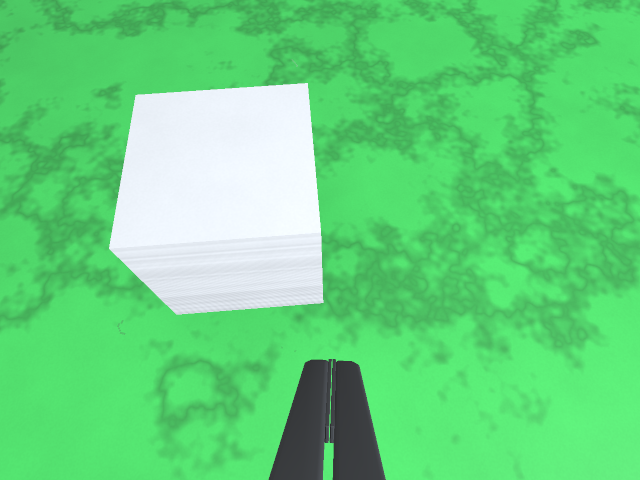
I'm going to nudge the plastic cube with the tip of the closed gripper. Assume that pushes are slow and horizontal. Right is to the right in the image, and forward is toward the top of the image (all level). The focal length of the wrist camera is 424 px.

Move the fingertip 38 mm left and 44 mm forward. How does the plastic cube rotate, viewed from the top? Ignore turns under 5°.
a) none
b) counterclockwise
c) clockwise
c

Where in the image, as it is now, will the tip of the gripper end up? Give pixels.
(209, 226)
